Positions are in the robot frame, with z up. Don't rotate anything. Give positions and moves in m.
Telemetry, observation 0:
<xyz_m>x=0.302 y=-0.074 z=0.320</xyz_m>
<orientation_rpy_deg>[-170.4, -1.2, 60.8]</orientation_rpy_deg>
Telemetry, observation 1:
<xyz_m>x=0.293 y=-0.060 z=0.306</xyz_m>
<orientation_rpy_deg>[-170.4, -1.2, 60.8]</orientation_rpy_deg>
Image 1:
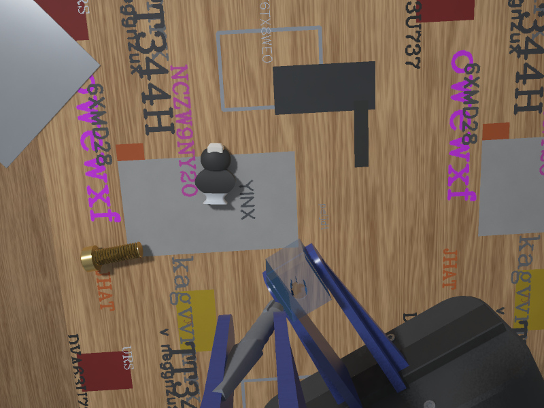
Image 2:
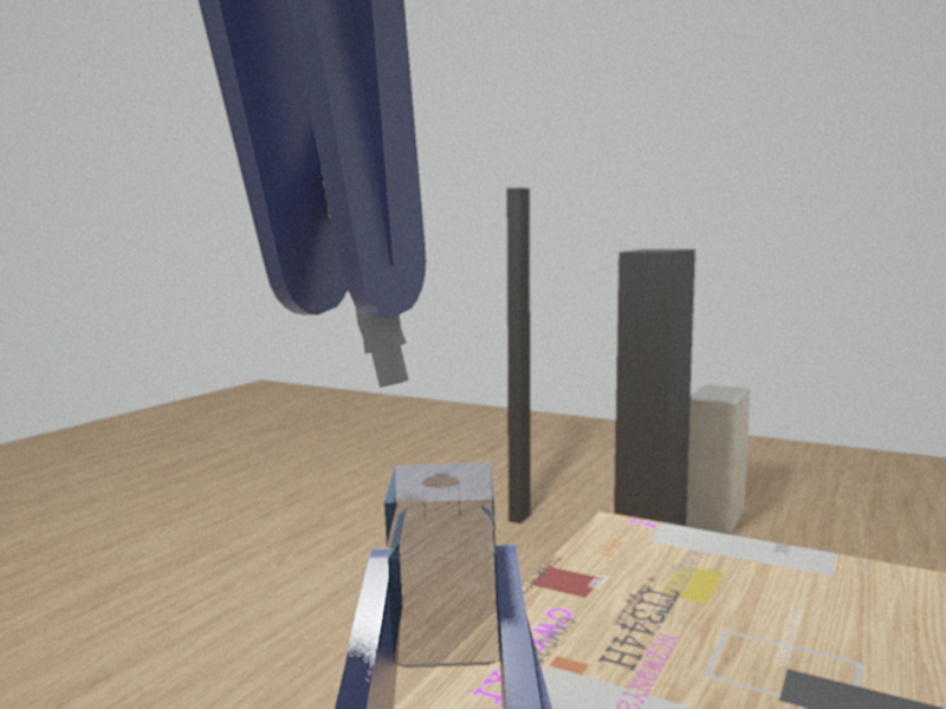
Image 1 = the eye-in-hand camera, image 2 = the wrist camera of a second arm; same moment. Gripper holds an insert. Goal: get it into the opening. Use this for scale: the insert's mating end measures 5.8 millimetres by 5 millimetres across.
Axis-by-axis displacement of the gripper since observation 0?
x=-0.009 y=0.014 z=-0.014

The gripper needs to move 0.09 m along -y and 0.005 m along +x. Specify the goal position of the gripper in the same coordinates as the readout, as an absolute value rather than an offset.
x=0.298 y=-0.150 z=0.306

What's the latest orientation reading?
[-170.4, -1.2, 60.8]
